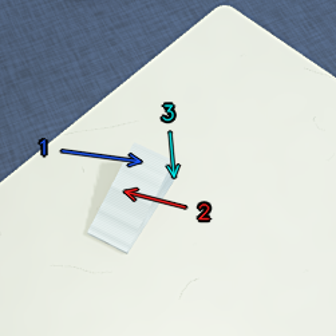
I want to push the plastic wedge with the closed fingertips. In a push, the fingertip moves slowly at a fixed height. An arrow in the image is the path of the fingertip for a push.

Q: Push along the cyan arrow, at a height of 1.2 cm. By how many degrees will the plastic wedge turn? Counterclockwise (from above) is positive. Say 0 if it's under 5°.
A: -27
